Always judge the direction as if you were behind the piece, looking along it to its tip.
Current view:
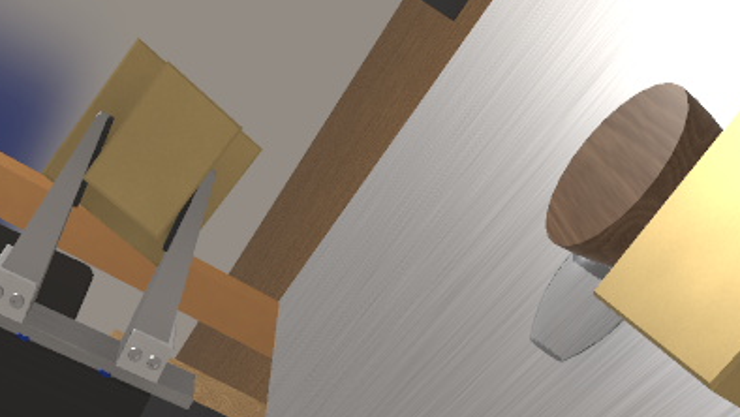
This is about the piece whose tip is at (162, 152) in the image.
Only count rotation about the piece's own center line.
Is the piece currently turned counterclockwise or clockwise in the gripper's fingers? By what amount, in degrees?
Counterclockwise, 13.2 degrees
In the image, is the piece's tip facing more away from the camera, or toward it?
Toward
